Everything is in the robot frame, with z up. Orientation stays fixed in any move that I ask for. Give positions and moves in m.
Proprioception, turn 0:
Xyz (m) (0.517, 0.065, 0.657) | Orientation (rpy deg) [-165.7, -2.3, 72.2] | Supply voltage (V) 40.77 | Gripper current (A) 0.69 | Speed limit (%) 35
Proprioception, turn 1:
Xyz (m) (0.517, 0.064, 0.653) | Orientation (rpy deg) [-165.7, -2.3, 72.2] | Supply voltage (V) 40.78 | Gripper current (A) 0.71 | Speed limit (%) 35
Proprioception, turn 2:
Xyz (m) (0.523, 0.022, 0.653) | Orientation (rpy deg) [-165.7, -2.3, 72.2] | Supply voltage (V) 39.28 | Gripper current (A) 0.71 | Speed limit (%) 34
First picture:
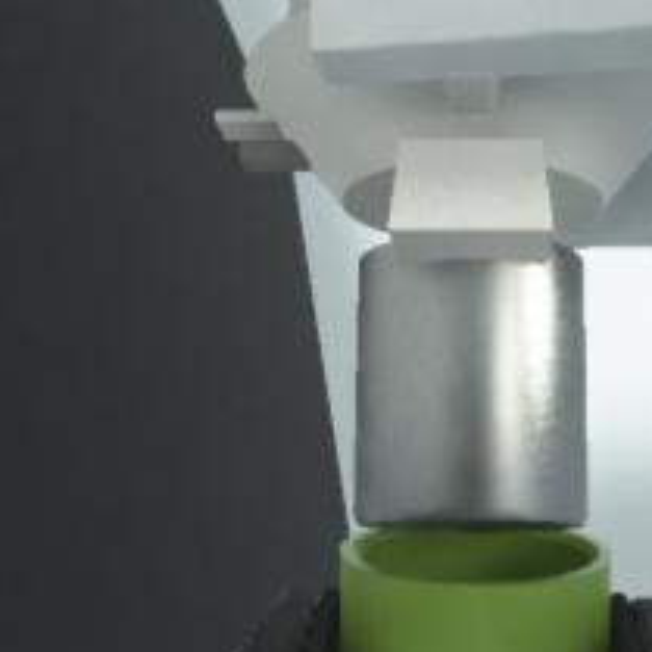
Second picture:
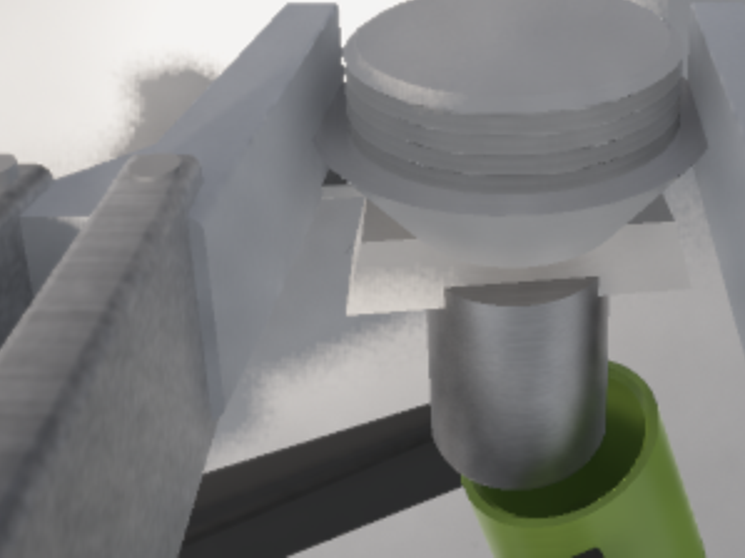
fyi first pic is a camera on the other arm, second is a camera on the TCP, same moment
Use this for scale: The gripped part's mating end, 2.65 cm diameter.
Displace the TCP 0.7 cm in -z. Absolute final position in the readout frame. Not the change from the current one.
(0.523, 0.022, 0.646)

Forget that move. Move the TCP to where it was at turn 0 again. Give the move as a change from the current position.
(-0.006, 0.043, 0.004)
